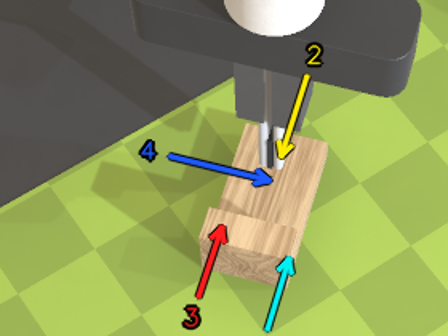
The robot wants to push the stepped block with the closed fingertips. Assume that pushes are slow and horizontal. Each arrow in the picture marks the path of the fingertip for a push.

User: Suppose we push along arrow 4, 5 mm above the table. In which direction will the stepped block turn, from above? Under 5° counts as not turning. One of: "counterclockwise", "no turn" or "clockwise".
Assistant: clockwise
